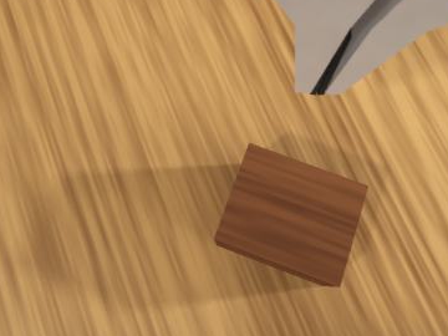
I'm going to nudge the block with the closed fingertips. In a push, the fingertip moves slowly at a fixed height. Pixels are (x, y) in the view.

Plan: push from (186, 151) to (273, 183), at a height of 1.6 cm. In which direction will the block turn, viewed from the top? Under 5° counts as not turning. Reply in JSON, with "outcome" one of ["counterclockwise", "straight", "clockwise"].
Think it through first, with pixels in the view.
In the view, it goes mostly right.
The center of mass is at (287, 217).
The push's line passes above the center of mass.
Pushing right, above the center of mass, turns it clockwise.
Answer: {"outcome": "clockwise"}
